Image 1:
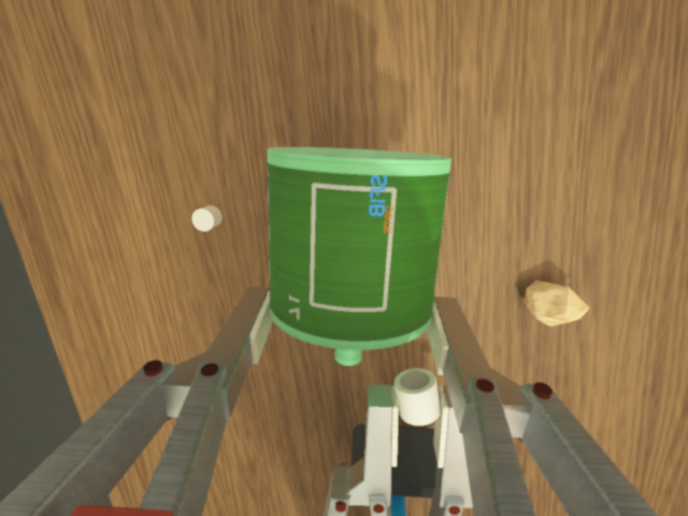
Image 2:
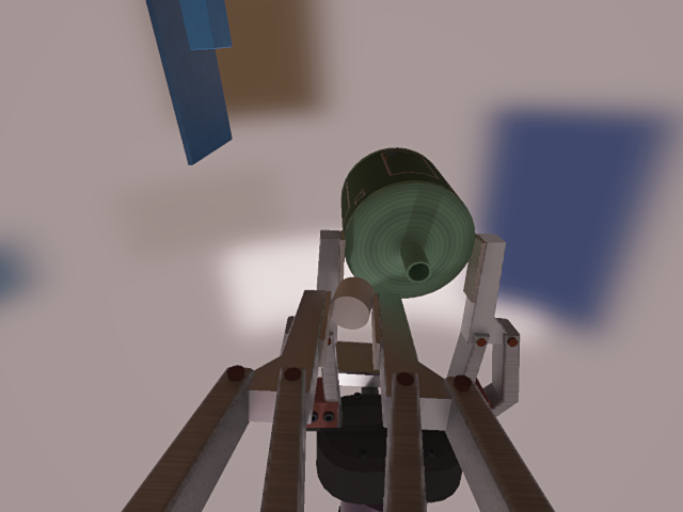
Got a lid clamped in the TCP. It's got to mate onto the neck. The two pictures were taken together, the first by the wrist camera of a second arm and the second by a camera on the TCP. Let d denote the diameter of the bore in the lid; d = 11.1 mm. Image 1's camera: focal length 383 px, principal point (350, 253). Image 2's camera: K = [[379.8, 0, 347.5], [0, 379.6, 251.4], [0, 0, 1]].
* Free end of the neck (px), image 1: (348, 358)
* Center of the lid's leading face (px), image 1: (414, 380)
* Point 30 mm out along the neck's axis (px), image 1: (344, 421)
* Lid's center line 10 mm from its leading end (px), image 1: (418, 402)
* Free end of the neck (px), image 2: (419, 272)
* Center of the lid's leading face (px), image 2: (355, 292)
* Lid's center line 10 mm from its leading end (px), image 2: (350, 307)
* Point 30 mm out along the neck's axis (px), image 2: (437, 322)
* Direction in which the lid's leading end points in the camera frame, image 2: [0.20, -0.49, 0.85]
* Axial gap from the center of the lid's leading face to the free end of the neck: 2 mm
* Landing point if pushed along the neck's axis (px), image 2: (355, 289)
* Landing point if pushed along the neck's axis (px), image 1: (415, 375)
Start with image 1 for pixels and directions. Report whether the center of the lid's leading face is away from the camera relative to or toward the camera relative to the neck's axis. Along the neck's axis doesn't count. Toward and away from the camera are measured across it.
Toward
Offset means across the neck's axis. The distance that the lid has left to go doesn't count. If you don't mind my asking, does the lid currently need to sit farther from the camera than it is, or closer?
farther
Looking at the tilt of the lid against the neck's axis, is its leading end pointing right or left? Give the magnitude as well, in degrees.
Left, 14°
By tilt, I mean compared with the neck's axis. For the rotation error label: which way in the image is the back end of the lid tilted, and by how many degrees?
Right, 14°
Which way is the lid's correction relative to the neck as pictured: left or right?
Left
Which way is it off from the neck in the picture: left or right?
Right
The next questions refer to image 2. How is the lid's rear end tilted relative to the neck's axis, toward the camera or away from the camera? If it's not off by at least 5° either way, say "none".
none
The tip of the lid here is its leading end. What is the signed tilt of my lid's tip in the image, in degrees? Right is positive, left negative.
14°
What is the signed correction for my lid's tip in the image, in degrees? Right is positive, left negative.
-14°
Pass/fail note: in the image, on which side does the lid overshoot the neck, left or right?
Left
